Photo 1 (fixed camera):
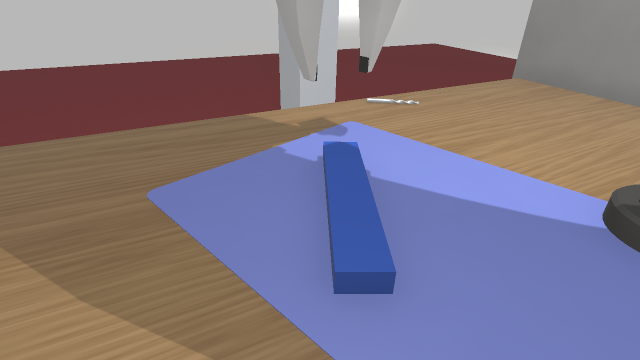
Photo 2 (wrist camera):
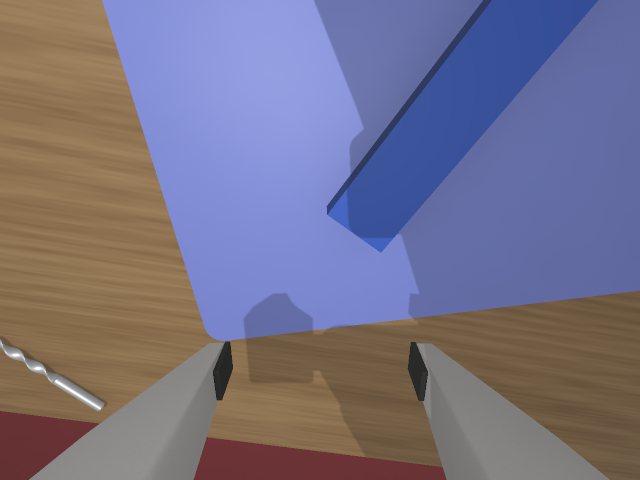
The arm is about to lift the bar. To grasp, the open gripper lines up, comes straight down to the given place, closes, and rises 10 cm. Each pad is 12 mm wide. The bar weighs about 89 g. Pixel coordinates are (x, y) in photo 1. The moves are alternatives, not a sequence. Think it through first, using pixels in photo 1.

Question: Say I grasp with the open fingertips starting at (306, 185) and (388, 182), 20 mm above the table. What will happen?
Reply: Way in: clear.
Between the pads: nothing. They close 4 mm short of it.
Answer: The fingers miss it, and close on air.

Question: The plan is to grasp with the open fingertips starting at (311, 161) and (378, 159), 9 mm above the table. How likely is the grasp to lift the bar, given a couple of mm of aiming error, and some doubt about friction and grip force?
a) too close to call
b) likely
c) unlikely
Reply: Way in: clear.
The fingers overlap it by 7 mm from their tips.
Width at the pads: 34 mm
Once gripped, the pads press on it about 5° from head-on.
Weight: about 89 g
Center of mass: (348, 196), 64 mm horizontally from the middle of where it's gripped
The pads can hold that.
Answer: b

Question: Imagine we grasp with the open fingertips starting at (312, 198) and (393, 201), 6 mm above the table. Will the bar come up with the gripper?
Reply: Way in: clear.
The fingers overlap it by 11 mm from their tips.
Width at the pads: 33 mm
Once gripped, the pads press on it head-on.
Weight: about 89 g
Center of mass: (348, 196), 1 mm horizontally from the middle of where it's gripped
The pads can hold that.
Answer: Yes

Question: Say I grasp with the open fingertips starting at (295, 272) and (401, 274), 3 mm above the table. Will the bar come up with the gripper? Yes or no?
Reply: Way in: clear.
The fingers overlap it by 13 mm from their tips.
Width at the pads: 33 mm
Once gripped, the pads press on it head-on.
Weight: about 89 g
Center of mass: (348, 196), 79 mm horizontally from the middle of where it's gripped
The pads can hold that.
Answer: Yes

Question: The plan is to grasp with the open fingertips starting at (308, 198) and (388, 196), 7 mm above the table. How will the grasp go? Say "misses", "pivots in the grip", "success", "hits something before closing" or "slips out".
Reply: Way in: clear.
The fingers overlap it by 9 mm from their tips.
Width at the pads: 33 mm
Once gripped, the pads press on it head-on.
Weight: about 89 g
Center of mass: (348, 196), 1 mm horizontally from the middle of where it's gripped
The pads can hold that.
Answer: success

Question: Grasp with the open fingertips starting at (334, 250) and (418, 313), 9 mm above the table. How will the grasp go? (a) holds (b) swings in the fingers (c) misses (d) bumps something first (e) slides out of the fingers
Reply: Way in: a finger hits the bar at (341, 236).
Answer: d
